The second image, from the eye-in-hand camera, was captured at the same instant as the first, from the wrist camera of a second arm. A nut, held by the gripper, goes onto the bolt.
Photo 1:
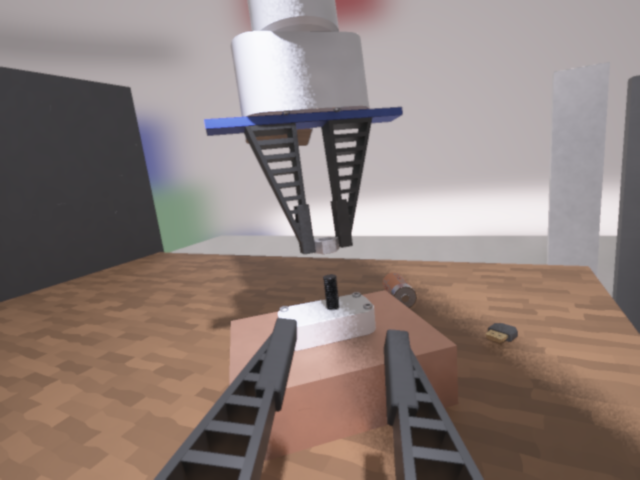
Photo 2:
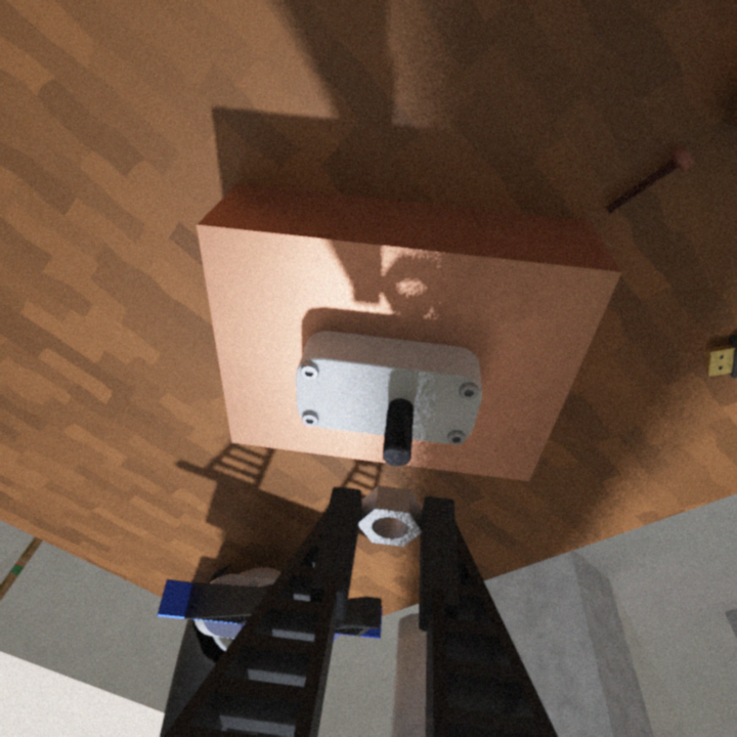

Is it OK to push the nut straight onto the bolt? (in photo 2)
Yes. It's lined up and straight, so slide it straight on.
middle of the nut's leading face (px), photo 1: (326, 251)
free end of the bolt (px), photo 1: (329, 276)
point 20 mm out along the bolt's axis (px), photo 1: (326, 248)
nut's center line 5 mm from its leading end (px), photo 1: (326, 244)
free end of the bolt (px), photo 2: (396, 457)
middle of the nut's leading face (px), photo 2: (391, 503)
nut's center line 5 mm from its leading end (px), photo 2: (390, 517)
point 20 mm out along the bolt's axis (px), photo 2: (392, 508)
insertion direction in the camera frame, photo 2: [0.11, -0.62, 0.77]
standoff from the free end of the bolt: 18.3 mm
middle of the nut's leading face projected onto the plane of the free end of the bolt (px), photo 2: (395, 457)
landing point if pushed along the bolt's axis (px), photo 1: (329, 276)
